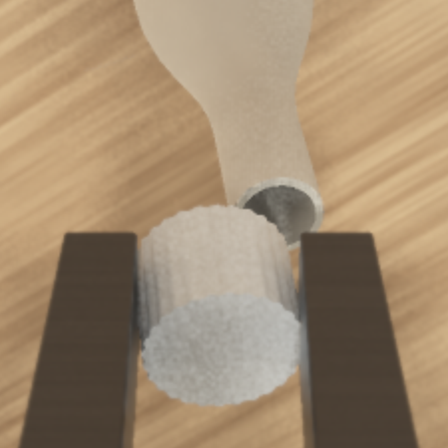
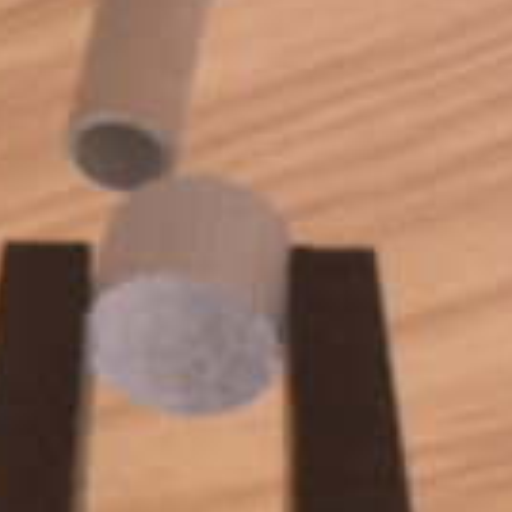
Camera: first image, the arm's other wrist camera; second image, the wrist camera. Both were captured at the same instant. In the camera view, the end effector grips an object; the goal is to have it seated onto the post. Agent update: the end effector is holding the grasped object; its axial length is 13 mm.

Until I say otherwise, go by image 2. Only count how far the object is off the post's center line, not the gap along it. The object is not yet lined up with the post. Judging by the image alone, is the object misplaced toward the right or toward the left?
Toward the right
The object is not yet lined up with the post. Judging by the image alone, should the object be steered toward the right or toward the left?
Toward the left
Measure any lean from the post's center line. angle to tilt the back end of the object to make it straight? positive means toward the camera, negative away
-6°
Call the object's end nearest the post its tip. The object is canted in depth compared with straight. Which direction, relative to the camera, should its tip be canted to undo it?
Toward the camera
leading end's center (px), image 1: (211, 262)
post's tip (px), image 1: (278, 217)
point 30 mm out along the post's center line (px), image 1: (322, 399)
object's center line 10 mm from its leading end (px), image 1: (221, 331)
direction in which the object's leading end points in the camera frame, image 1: [-0.11, -0.63, 0.77]
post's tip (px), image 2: (119, 157)
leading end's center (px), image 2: (199, 247)
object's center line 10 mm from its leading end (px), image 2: (185, 325)
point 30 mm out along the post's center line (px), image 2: (61, 418)
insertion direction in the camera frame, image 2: [0.11, -0.79, 0.61]
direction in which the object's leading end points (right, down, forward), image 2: [0.11, -0.71, 0.69]
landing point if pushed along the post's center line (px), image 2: (212, 176)
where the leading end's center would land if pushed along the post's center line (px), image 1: (202, 213)
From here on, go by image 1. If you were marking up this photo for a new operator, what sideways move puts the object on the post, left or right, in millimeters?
Right, 8.2 mm
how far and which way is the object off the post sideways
8.2 mm left
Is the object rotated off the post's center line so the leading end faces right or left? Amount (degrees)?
right, 1°
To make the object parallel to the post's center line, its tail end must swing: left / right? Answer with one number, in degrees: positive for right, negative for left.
1
